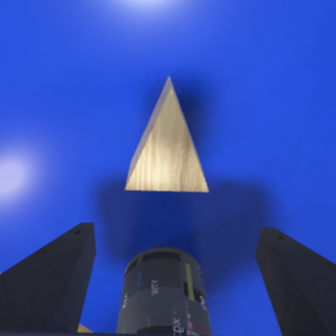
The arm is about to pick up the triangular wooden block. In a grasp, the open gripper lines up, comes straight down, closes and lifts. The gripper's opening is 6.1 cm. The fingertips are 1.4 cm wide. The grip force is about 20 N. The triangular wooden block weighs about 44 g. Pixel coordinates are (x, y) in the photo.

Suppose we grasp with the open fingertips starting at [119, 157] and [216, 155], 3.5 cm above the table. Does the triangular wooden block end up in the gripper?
Yes
